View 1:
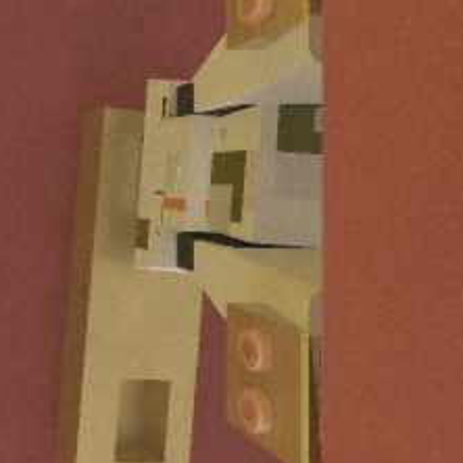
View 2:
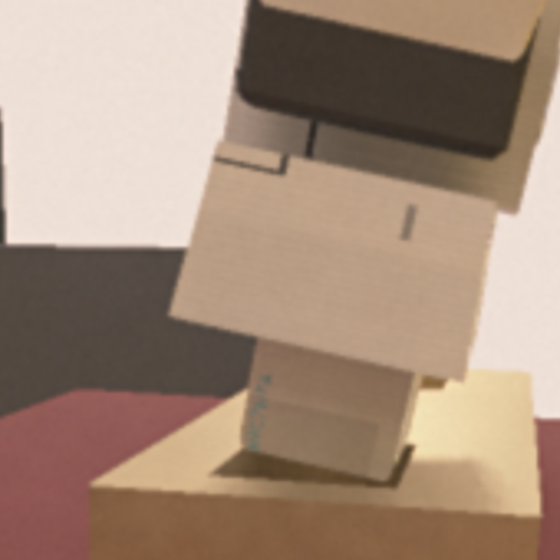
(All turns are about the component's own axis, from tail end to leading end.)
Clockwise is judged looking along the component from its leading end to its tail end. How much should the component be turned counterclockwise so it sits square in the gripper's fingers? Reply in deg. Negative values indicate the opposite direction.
-4
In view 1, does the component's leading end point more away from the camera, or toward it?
away
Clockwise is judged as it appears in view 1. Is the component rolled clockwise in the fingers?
yes
